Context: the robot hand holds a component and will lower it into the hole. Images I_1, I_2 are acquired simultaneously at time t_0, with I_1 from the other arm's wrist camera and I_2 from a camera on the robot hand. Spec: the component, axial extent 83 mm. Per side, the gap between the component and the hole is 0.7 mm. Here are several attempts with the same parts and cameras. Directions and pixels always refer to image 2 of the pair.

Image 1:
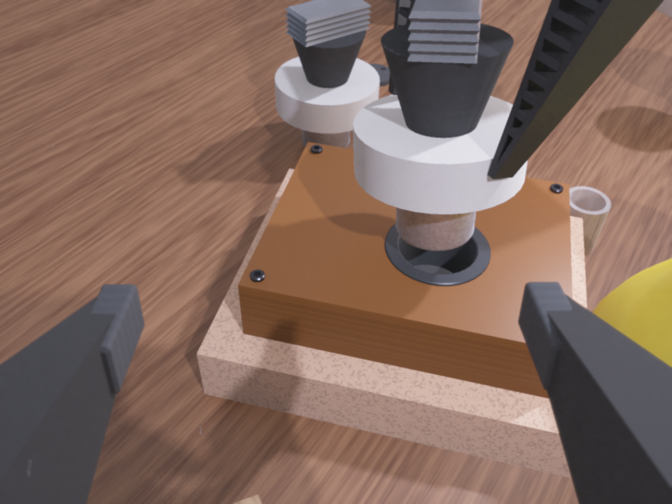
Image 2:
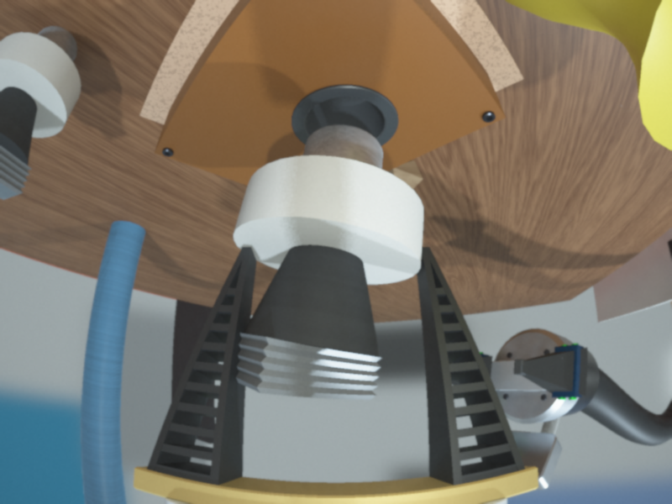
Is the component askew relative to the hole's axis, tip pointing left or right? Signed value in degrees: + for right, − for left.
9

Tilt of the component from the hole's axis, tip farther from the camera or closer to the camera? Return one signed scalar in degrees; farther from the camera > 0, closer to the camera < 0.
1

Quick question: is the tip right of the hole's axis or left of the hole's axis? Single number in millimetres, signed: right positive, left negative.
-0.3

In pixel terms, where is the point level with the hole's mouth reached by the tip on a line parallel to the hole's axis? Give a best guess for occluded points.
(344, 130)

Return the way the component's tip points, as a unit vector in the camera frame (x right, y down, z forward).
[0.15, -0.93, 0.33]

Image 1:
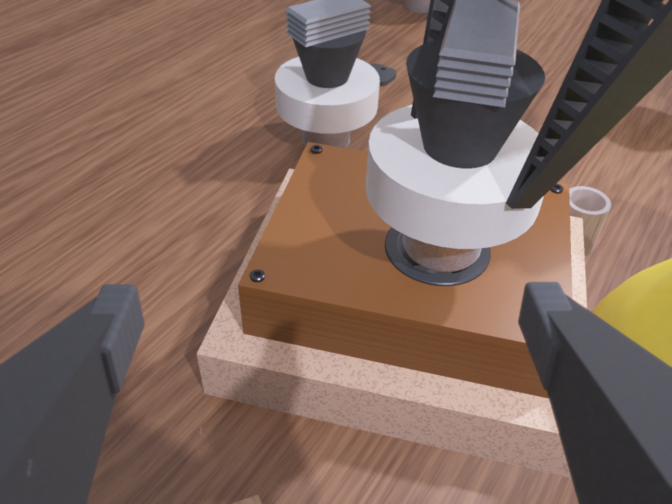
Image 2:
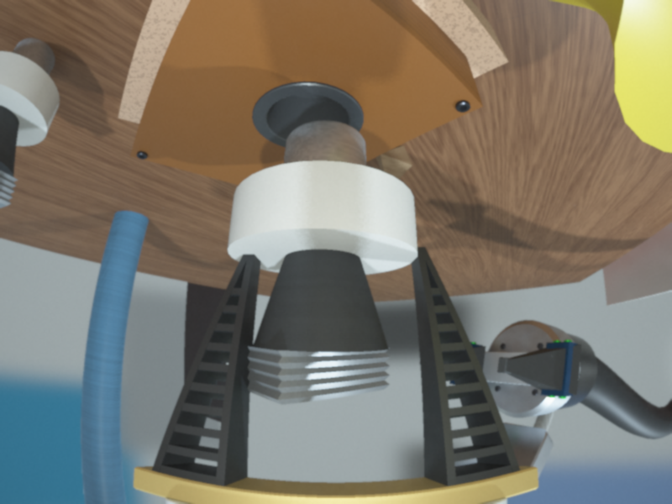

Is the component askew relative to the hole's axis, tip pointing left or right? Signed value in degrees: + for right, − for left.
1

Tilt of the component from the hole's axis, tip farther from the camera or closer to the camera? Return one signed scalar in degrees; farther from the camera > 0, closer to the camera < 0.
1

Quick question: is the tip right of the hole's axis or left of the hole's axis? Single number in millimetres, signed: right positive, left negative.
6.7

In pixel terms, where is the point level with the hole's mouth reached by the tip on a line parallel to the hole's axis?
(326, 128)

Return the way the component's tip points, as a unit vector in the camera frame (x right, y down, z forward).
[0.01, -0.97, 0.26]

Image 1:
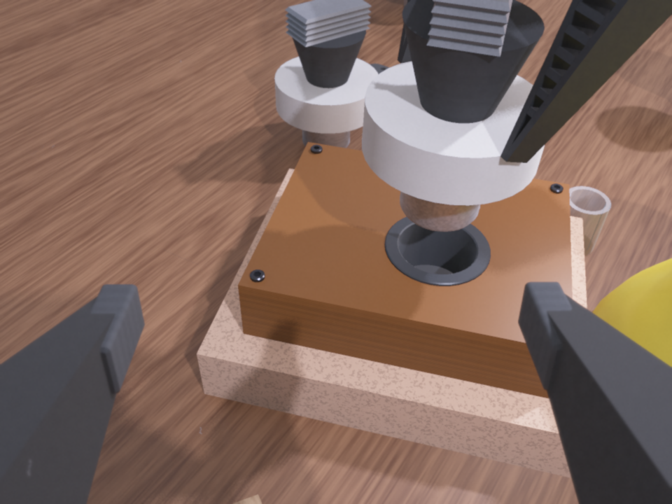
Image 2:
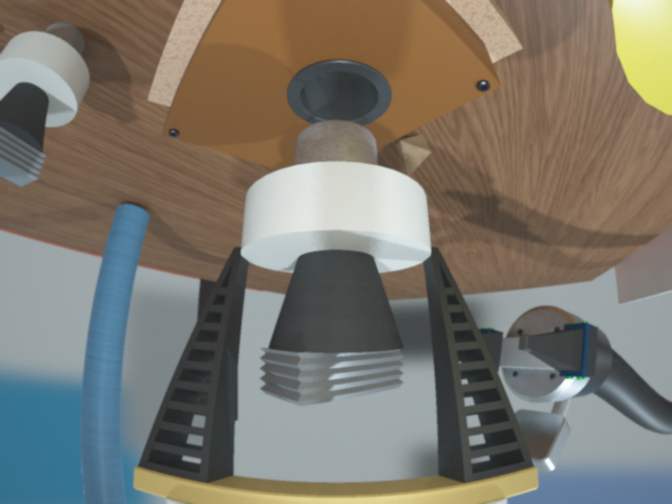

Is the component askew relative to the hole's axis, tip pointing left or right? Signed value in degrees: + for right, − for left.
-1

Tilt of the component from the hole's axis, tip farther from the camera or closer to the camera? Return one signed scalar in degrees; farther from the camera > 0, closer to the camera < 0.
0

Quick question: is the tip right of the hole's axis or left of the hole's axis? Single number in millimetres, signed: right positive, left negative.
-1.0

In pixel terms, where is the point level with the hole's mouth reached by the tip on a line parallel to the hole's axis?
(336, 102)

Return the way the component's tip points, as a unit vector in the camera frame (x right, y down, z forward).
[0.00, -0.97, 0.24]

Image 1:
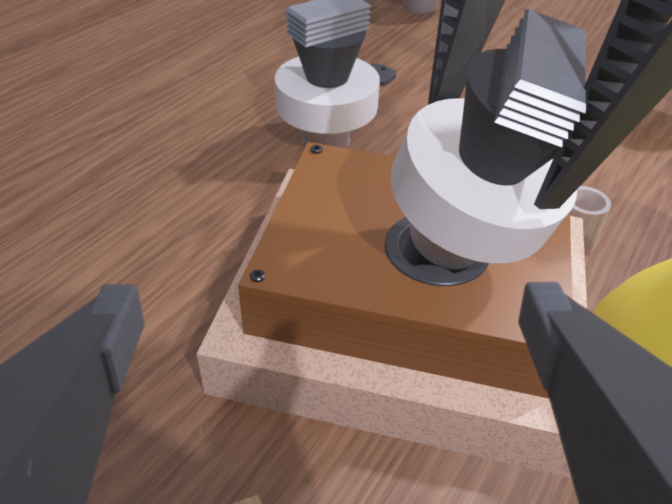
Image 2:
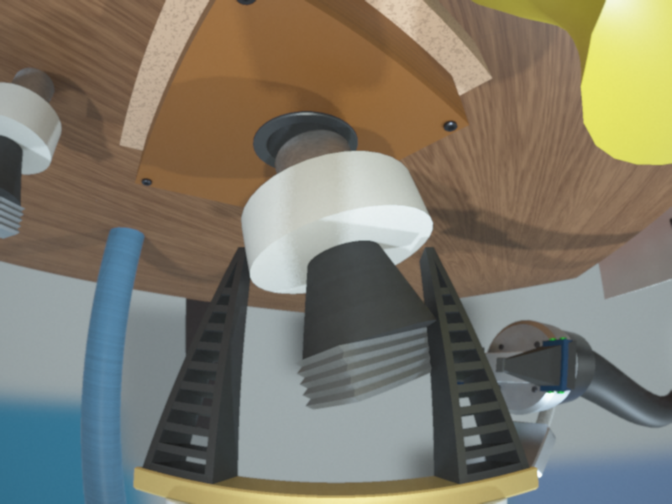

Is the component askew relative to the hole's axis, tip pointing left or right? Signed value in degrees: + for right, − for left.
-12

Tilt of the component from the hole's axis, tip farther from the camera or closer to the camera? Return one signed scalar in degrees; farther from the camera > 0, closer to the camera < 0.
8

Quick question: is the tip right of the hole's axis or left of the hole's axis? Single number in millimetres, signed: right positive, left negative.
2.4

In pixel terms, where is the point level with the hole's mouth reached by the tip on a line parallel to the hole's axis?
(311, 145)

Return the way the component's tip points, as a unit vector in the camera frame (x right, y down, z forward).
[-0.27, -0.89, 0.38]

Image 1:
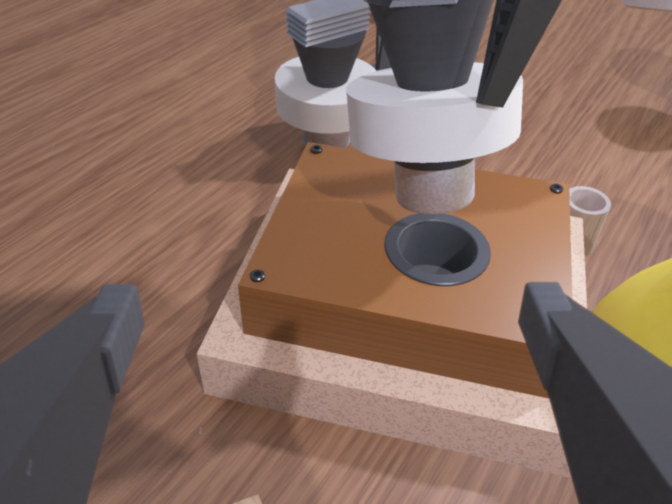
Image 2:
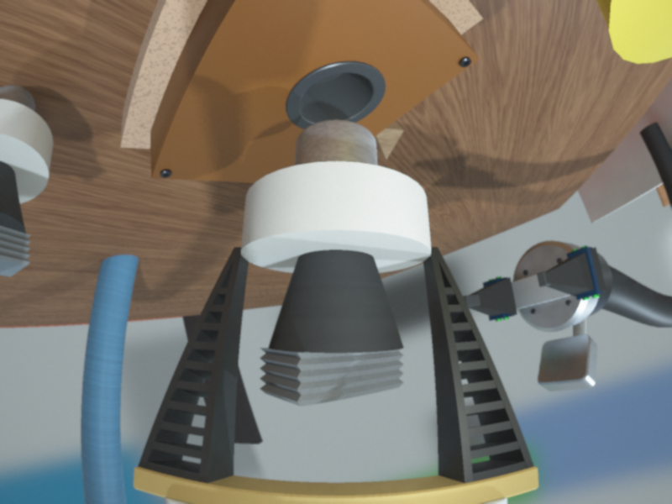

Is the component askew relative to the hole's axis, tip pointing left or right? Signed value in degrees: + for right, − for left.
16

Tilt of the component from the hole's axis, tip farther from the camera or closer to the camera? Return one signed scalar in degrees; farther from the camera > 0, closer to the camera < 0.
5

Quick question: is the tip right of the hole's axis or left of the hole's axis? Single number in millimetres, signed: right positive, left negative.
-6.0

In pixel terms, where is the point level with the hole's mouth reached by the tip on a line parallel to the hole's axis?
(322, 104)

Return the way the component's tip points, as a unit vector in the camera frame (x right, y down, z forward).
[0.00, -0.97, 0.24]

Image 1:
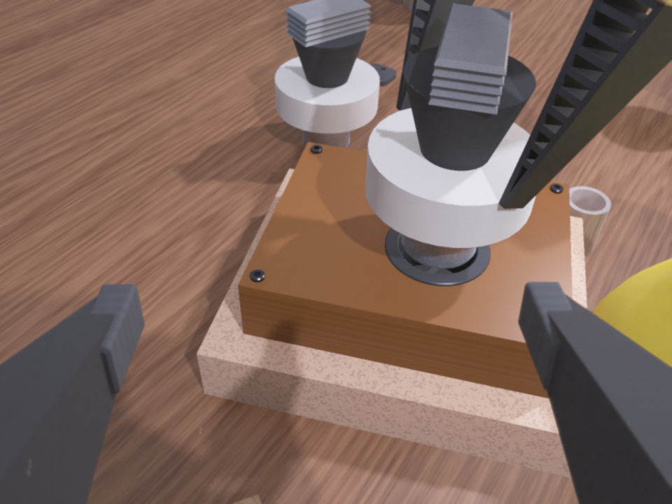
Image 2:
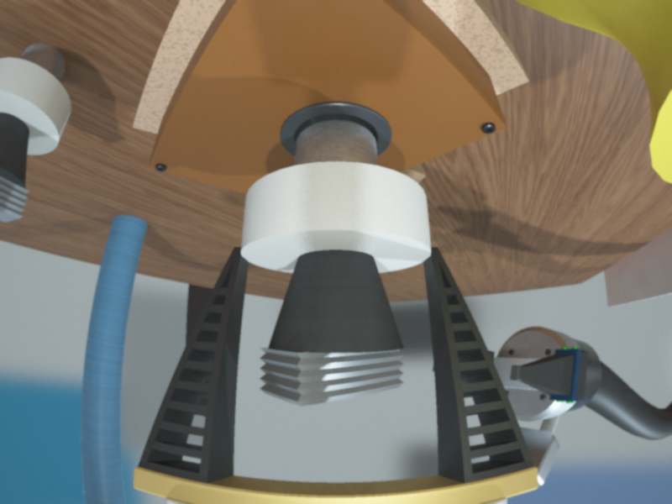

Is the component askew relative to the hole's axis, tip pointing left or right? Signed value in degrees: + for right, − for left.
0

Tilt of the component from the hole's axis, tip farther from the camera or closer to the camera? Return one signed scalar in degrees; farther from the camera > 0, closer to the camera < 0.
0

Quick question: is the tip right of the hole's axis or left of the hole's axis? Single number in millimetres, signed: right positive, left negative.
0.0

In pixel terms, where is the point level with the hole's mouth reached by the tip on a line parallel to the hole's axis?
(335, 140)

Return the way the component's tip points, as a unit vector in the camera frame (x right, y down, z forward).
[0.00, -0.97, 0.24]
